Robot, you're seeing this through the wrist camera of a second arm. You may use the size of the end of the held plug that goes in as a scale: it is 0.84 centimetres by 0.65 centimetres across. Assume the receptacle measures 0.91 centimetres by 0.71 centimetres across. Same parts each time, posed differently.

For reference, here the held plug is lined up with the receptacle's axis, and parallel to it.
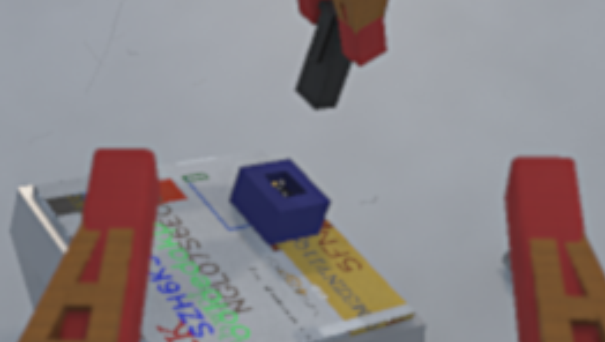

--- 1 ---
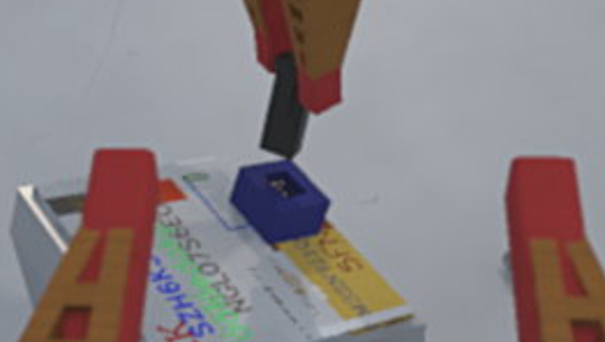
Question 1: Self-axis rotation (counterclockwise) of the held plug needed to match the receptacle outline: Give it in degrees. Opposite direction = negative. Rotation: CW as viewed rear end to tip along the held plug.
-31

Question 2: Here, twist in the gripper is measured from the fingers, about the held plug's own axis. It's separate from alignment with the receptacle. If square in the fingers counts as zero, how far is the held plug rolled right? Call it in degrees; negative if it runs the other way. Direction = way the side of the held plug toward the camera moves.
31

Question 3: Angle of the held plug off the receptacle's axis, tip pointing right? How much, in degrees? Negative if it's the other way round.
5

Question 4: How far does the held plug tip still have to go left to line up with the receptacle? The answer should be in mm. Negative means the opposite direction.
-4

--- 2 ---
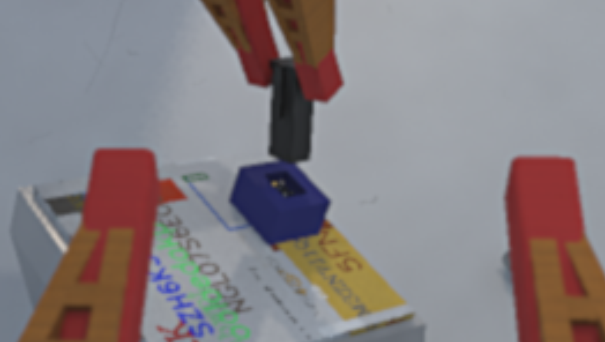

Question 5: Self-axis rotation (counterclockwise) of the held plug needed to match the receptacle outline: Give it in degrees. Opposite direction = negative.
-2

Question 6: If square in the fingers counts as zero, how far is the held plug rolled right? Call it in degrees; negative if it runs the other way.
-12

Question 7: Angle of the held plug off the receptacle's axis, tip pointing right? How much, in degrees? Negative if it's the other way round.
15

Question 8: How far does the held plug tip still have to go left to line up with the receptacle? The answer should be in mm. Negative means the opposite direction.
-1
